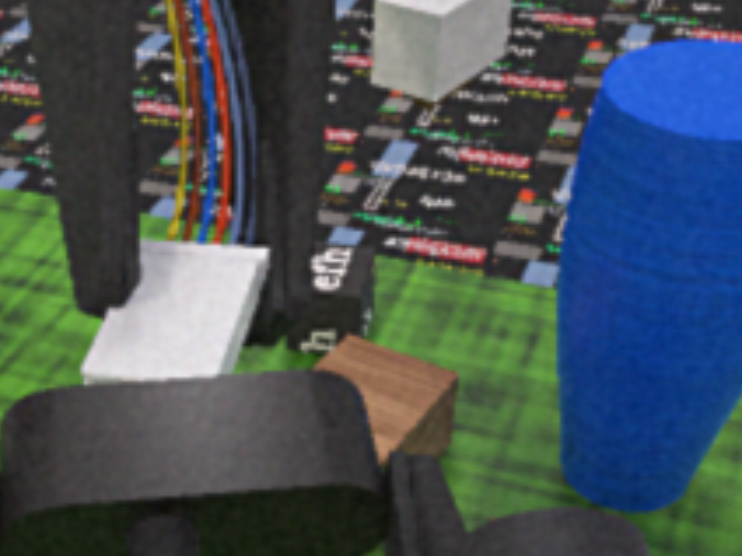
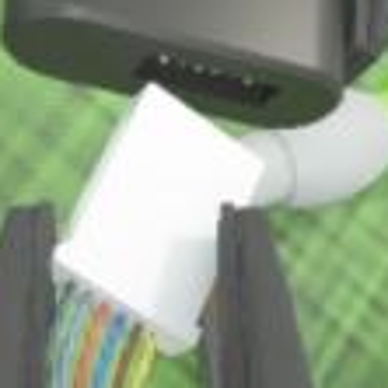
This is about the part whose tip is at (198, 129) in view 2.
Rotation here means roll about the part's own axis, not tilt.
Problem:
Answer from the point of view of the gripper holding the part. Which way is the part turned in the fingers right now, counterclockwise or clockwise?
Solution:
Clockwise

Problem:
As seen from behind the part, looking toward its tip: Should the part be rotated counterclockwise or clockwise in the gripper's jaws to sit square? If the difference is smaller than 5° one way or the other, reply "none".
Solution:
Counterclockwise

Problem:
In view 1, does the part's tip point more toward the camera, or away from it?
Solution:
Toward

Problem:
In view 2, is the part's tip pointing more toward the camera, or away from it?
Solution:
Away

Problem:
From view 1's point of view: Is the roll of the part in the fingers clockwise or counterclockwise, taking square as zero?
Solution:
Counterclockwise
